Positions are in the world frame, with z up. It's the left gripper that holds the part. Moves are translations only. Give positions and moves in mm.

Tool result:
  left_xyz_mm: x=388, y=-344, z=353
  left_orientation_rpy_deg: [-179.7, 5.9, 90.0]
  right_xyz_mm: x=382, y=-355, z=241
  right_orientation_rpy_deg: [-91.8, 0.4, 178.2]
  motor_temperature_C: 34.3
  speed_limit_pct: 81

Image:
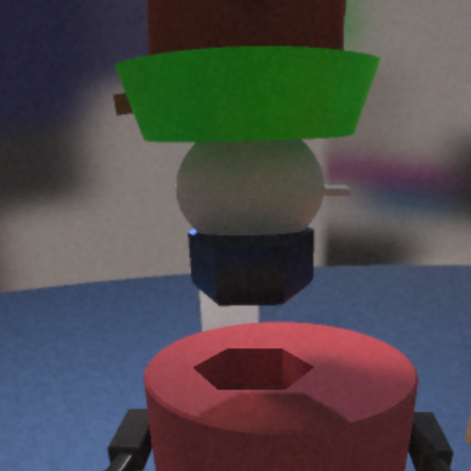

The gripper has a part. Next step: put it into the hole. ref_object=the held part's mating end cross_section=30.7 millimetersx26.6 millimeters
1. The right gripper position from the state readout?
x=382, y=-355, z=241
